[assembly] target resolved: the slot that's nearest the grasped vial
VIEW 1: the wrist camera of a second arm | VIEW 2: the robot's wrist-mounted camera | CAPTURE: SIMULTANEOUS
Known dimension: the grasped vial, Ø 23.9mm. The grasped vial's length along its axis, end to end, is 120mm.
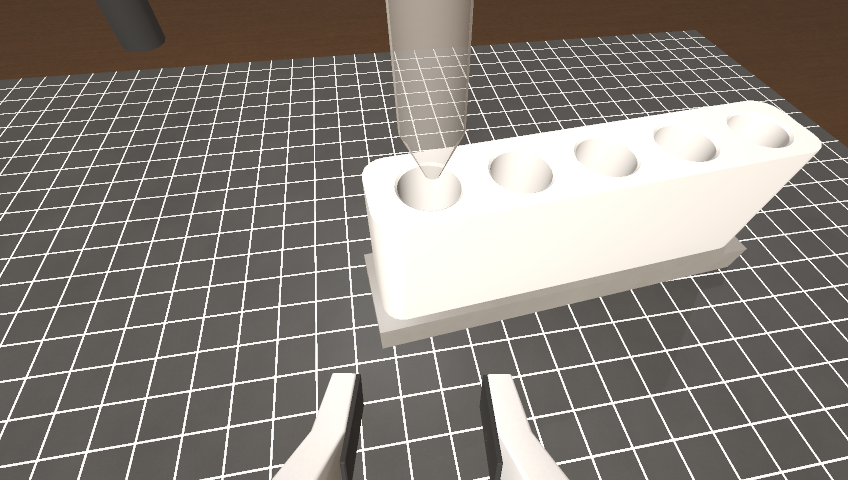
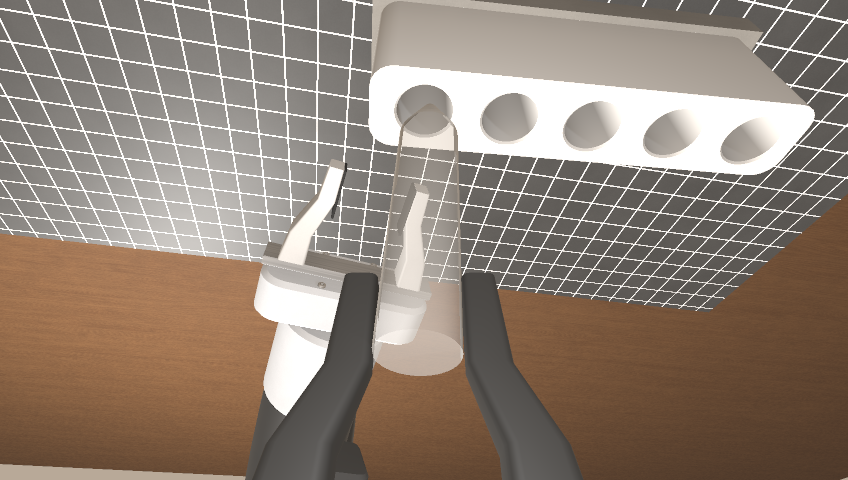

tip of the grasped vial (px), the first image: [432, 174]
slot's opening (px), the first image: [429, 185]
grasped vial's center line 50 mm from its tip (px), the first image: [430, 46]
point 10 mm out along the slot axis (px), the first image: [430, 165]
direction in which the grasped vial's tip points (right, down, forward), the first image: [0.03, 0.63, 0.78]
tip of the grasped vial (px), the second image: [430, 109]
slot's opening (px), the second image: [424, 112]
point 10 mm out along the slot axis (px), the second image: [424, 124]
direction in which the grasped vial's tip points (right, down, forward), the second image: [0.04, -0.72, 0.69]
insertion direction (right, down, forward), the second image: [0.00, -0.74, 0.67]
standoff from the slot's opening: 3 mm
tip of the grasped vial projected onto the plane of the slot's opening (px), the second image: [430, 106]
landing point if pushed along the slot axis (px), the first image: [432, 179]

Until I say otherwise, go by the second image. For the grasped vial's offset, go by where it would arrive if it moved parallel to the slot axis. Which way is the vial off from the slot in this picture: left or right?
right

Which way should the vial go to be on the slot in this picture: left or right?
left

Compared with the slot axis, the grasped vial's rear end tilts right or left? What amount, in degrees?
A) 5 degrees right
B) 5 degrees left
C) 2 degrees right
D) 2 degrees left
D

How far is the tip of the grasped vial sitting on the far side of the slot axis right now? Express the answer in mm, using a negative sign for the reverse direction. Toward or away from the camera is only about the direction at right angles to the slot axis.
-3

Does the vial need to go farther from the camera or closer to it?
Farther from the camera, by 3 mm.

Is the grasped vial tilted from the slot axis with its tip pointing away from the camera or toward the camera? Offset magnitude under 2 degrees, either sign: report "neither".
neither

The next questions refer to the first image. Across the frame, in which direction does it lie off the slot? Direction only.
right

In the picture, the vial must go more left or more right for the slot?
More left
